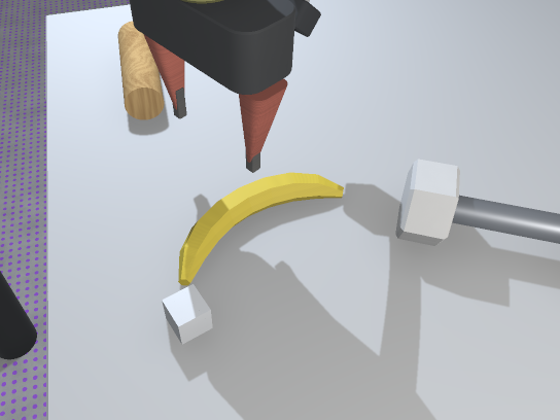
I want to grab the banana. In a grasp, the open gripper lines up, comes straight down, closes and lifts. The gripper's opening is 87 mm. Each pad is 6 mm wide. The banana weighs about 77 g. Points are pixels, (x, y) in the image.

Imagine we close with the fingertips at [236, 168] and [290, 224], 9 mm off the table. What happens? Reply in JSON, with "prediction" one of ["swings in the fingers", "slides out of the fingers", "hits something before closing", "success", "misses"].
{"prediction": "success"}
